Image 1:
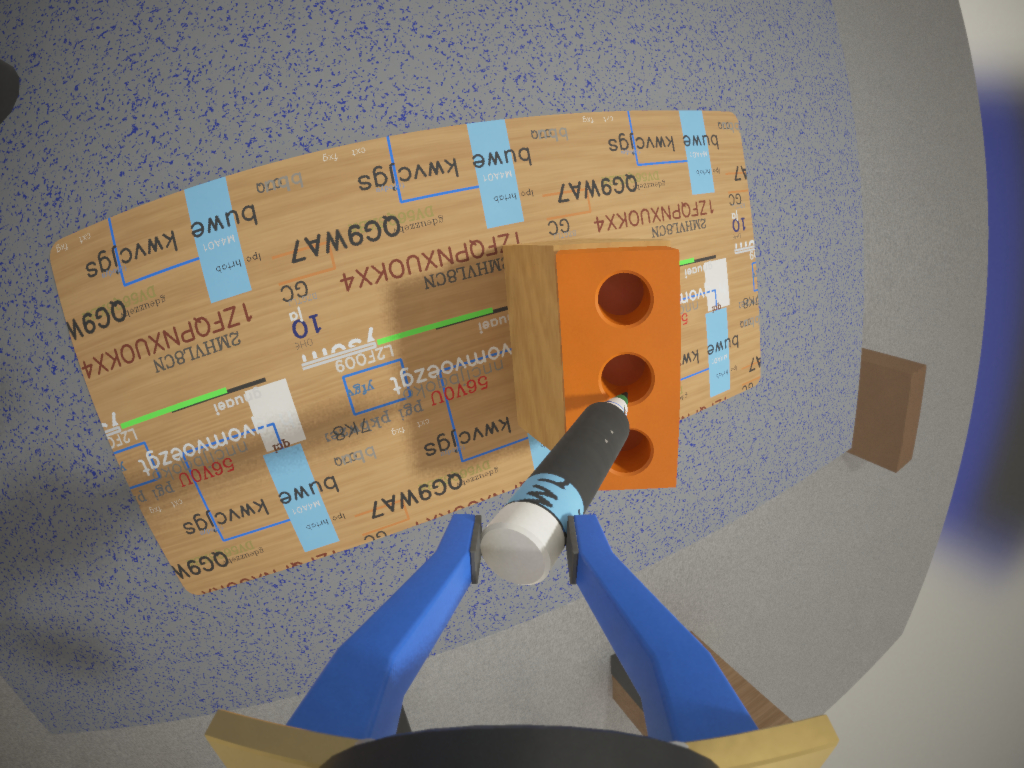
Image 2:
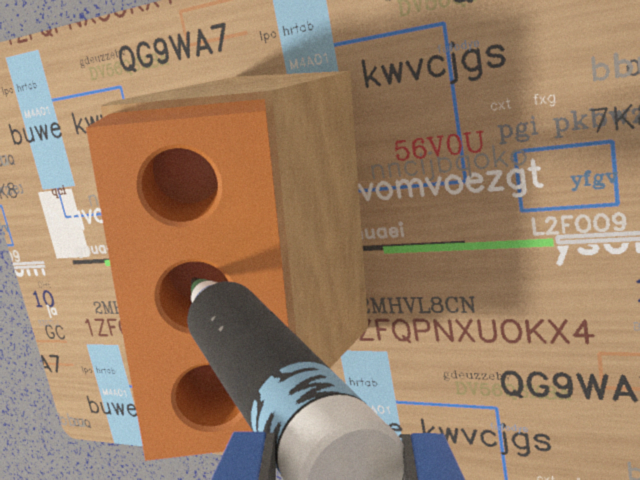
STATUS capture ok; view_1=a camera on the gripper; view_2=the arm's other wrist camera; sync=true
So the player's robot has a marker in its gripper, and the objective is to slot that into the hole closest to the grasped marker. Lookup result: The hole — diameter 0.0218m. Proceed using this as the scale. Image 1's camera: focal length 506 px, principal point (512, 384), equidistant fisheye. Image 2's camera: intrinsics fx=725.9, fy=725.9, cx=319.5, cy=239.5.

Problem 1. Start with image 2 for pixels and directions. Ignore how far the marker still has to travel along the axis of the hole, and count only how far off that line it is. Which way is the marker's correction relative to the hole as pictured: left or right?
Right
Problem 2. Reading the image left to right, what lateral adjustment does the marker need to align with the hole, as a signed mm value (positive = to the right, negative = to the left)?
+1.5 mm
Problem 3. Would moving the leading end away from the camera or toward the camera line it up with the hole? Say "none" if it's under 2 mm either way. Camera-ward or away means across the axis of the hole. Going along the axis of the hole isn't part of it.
away
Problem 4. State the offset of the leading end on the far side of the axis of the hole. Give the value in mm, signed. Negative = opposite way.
-5.7
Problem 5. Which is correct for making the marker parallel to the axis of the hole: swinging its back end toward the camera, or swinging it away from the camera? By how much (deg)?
away, 7.4°
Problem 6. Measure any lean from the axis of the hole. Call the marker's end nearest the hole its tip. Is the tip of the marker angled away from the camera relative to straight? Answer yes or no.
yes
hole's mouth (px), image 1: (626, 379)
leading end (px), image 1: (625, 394)
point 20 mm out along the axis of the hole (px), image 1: (631, 395)
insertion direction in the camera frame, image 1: [0.13, -0.31, 0.94]
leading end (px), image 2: (194, 280)
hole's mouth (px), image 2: (195, 297)
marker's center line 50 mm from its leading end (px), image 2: (241, 338)
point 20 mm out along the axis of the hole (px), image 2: (189, 323)
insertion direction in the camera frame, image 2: [-0.08, -0.29, 0.96]
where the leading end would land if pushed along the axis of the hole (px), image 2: (194, 278)
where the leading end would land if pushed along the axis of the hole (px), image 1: (625, 392)
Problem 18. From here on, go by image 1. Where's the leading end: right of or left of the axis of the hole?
left
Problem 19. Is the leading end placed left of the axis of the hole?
yes
